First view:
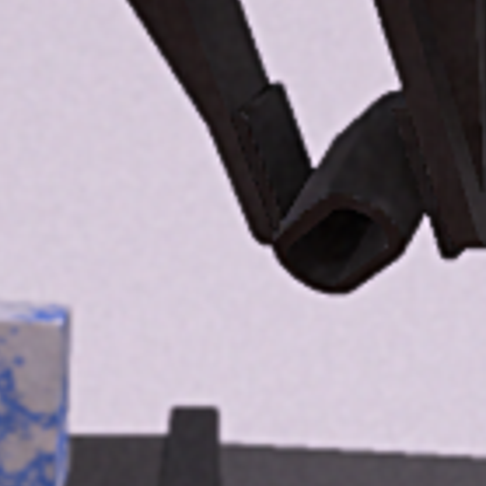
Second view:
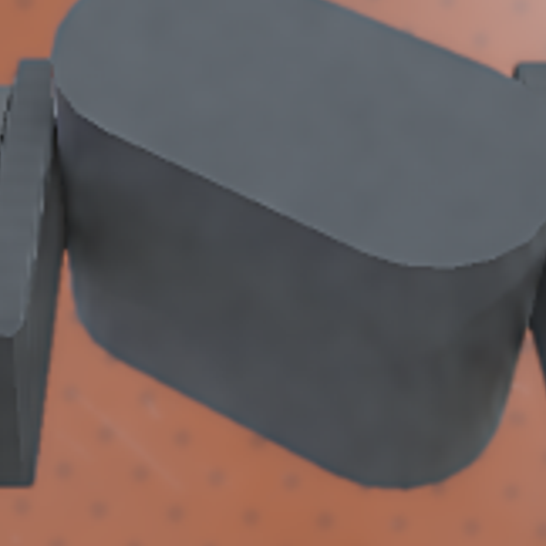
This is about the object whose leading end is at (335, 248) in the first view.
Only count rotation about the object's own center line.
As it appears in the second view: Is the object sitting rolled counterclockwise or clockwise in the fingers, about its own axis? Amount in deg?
clockwise, 31°
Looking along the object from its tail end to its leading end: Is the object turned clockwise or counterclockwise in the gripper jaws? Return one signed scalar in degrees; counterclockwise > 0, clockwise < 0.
-31
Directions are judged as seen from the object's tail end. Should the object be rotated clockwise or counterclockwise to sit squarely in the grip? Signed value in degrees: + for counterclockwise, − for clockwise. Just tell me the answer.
31
